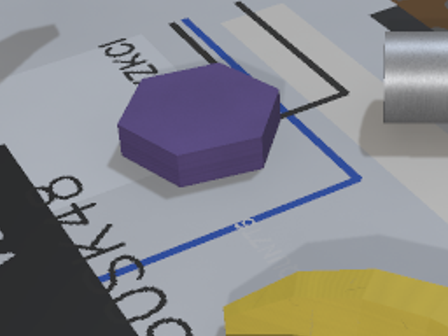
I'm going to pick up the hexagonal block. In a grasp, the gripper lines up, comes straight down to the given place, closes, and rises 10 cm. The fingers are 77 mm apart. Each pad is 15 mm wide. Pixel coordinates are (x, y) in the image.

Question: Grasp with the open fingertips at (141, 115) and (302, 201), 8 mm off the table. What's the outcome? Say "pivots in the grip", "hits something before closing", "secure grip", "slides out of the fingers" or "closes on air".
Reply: hits something before closing
